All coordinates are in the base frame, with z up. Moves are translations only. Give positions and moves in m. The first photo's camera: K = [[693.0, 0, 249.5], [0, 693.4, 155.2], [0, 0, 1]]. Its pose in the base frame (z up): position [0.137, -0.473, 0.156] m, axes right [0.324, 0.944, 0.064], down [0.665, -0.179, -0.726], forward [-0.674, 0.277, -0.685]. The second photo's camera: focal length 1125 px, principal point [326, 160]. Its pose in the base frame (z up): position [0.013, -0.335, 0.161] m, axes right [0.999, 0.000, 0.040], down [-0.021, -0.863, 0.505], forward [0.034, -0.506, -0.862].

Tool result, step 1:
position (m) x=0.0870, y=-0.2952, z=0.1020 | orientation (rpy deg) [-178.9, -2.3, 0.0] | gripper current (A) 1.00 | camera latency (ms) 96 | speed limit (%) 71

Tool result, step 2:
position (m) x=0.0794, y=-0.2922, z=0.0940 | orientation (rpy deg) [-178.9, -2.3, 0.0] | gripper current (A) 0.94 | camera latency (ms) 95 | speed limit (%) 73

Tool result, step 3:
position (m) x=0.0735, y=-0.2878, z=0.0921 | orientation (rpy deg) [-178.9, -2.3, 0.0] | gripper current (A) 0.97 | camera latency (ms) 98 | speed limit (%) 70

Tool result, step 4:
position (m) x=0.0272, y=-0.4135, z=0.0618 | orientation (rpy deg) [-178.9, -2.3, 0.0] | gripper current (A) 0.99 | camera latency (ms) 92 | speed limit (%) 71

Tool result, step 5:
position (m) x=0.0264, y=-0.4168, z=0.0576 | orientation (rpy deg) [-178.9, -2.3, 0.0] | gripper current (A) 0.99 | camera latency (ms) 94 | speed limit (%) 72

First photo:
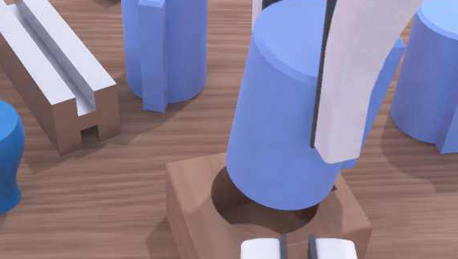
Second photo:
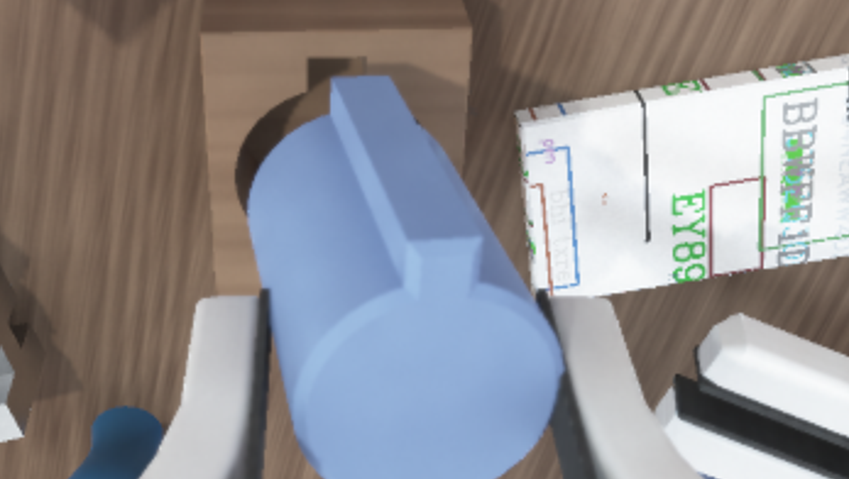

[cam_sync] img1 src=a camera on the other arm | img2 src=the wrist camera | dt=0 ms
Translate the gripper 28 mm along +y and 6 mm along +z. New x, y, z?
x=0.0264, y=-0.3888, z=0.0636
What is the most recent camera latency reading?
94 ms
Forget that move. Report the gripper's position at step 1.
x=0.0870, y=-0.2952, z=0.1020
